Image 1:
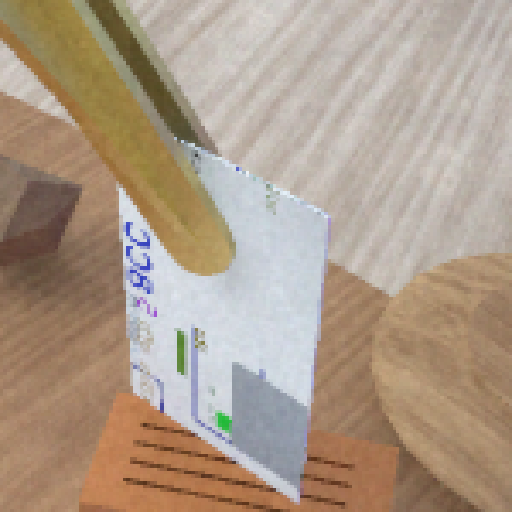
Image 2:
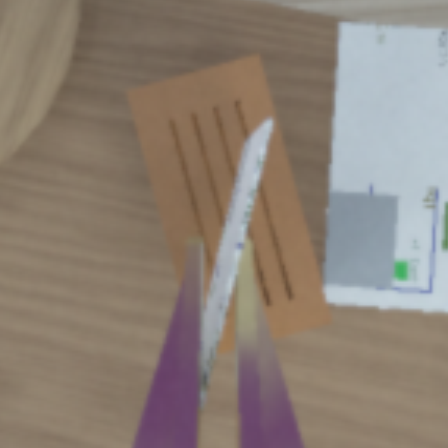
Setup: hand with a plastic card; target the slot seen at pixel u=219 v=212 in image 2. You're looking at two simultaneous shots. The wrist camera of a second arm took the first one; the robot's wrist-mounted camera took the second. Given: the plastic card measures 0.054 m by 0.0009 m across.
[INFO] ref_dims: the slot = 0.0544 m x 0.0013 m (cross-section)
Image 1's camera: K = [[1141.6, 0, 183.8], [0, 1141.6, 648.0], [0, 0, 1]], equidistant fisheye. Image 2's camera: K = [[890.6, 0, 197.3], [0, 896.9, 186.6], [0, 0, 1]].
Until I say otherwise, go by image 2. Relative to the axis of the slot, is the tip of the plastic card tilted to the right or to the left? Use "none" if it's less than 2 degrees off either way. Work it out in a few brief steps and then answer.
Tip at (222, 242)
50 mm back along its center line: (227, 259)
If it were straight, that would be at (223, 249)
The difference has a component of 3.1 px to the right
At about 4.87 px/mm, that's 3.1 / 4.87 = 0.6 mm
Its top leans asin(0.6 / 50) = 1° that way, so its tip points to the left
Final answer: none

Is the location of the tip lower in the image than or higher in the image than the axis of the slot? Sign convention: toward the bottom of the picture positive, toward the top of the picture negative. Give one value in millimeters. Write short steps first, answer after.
Tip at (222, 242), slot at (219, 212)
Gap along the axis ≈ 3.3 mm
Pushed straight in, it lands at (222, 241)
Its miss has a component of 29.5 px toward the bottom of the picture
Scale that way ≈ 3.8 px/mm
Offset = 29.5 / 3.8 = 7.8 mm
Final answer: 7.8

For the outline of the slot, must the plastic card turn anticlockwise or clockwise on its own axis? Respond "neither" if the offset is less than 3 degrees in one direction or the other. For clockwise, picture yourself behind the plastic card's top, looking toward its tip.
anticlockwise

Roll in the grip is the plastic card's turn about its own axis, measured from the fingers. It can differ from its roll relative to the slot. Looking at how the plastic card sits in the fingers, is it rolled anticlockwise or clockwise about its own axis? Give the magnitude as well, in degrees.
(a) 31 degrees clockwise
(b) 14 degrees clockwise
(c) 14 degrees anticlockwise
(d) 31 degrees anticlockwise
b

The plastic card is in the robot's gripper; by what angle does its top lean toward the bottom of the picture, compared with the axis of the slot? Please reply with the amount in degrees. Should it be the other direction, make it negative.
2

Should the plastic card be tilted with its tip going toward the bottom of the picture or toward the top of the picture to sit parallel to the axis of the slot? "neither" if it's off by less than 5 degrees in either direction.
neither

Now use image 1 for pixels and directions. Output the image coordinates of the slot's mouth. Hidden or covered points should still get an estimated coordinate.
(242, 463)

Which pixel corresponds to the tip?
(213, 444)

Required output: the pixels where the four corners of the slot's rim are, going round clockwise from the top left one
(139, 441), (346, 483), (346, 487), (138, 445)

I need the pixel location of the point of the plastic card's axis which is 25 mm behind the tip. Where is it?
(214, 374)

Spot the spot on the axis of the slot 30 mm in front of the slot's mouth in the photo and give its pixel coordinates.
(251, 380)

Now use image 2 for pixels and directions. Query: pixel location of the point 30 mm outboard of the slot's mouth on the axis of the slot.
(220, 211)

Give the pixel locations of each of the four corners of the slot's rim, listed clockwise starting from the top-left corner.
(191, 117), (196, 115), (248, 307), (243, 308)

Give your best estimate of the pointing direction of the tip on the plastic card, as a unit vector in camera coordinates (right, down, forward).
[0.01, -0.01, 1.00]

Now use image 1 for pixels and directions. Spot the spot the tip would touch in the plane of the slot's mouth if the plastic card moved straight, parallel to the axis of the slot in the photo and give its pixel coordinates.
(212, 453)

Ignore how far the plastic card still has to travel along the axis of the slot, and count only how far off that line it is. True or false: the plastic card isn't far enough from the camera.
False

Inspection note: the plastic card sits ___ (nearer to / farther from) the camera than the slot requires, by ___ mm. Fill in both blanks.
Farther from, 2.4 mm
